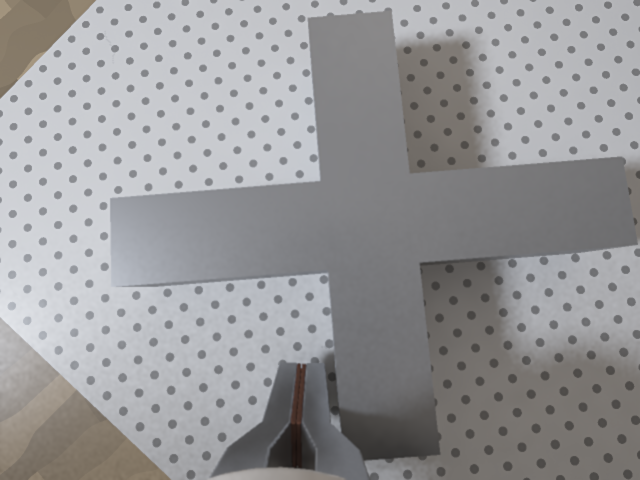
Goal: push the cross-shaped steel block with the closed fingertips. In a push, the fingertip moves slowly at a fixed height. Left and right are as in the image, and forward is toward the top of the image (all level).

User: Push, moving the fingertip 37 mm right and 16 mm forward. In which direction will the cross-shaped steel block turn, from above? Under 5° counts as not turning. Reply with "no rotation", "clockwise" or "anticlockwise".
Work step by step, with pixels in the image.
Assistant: The push goes from (302, 385) to (410, 336).
In the image, it goes mostly right.
The center of mass is at (364, 228).
The push's line passes below the center of mass.
Pushing right, below the center of mass, turns it counterclockwise.
Answer: anticlockwise
